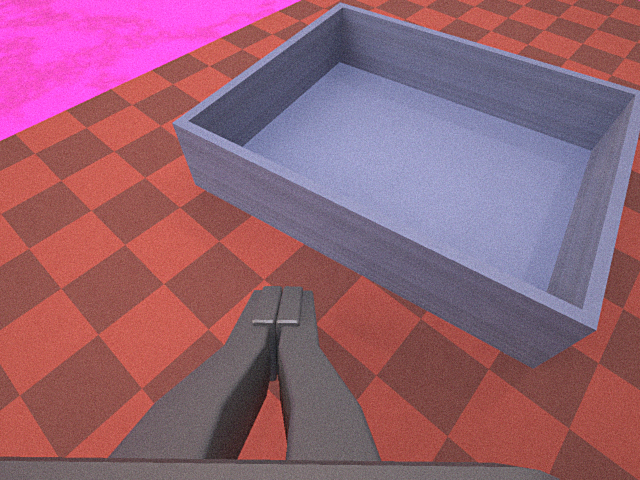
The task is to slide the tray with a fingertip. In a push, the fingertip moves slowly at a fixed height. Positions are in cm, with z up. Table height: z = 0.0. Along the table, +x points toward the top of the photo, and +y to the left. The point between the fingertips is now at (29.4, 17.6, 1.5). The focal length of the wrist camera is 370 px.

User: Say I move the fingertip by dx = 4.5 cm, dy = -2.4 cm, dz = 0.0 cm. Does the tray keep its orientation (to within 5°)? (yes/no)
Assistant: yes

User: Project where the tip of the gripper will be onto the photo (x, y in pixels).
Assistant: (355, 198)

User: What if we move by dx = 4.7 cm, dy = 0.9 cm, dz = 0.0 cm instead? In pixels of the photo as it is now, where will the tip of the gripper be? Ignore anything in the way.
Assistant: (266, 194)
